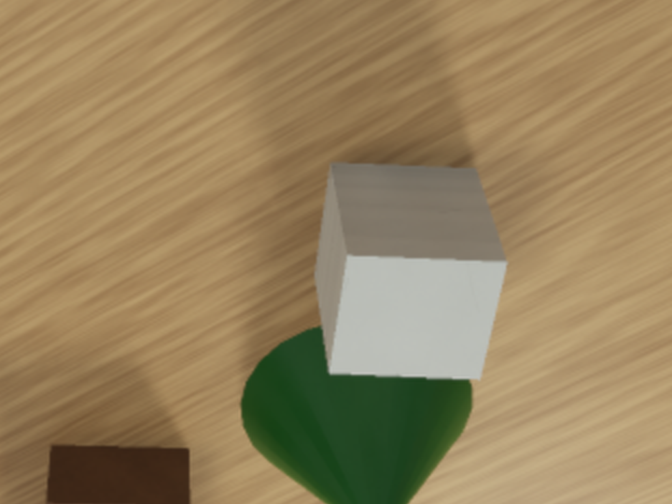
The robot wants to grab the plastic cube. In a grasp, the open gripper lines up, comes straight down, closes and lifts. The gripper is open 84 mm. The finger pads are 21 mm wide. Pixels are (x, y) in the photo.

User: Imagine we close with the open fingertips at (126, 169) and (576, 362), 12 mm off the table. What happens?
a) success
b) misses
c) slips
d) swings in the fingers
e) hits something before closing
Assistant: a
